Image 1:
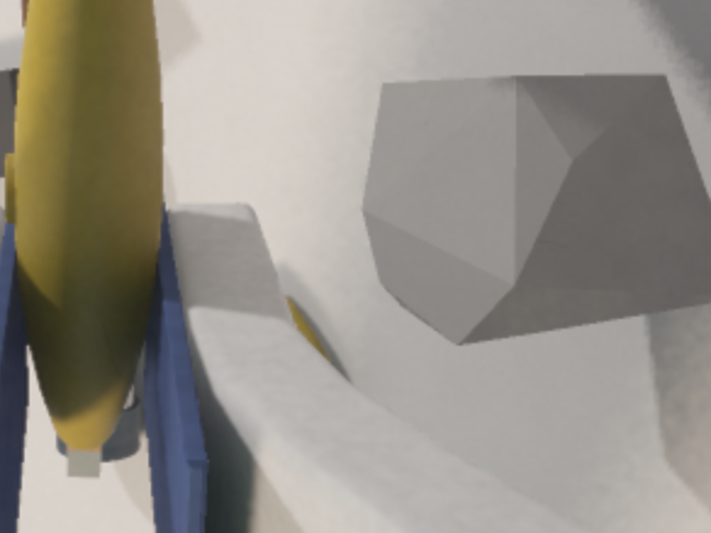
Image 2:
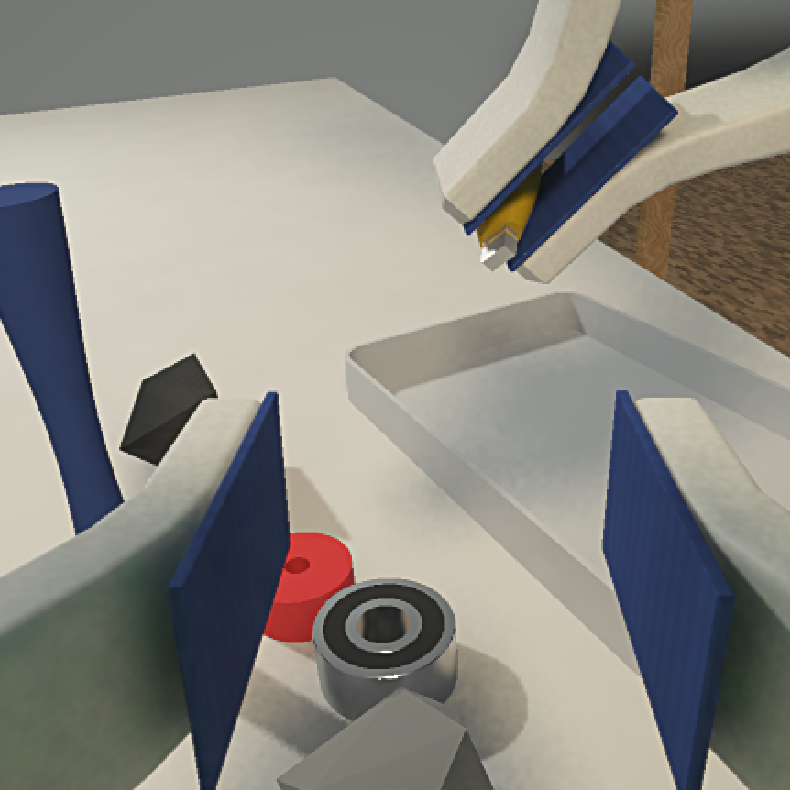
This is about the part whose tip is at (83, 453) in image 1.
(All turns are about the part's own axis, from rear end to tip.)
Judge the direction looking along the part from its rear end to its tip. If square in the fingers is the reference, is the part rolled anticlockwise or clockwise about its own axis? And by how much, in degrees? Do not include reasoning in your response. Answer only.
0 degrees
